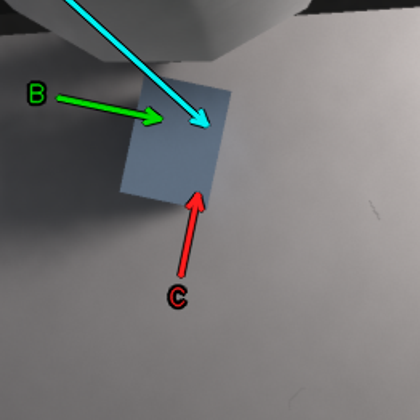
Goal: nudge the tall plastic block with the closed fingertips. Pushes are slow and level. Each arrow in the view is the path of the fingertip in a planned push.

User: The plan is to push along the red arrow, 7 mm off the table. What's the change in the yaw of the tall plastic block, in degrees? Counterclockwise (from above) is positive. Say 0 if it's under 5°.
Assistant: 16
